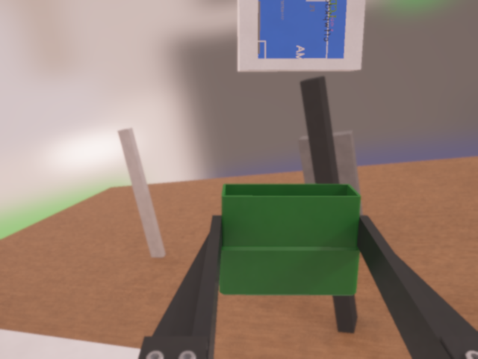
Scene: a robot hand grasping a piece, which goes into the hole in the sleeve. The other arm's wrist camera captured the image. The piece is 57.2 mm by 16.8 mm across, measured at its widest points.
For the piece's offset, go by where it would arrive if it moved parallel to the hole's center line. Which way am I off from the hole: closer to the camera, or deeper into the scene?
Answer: Deeper into the scene.

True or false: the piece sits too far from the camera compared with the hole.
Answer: True

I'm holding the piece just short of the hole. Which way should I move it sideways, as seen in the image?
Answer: Left.

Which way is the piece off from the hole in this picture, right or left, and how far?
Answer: Right, 2 mm

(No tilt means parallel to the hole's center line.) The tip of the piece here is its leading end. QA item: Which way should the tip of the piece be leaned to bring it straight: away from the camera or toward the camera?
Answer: The tip should be leaned 2° away from the camera.
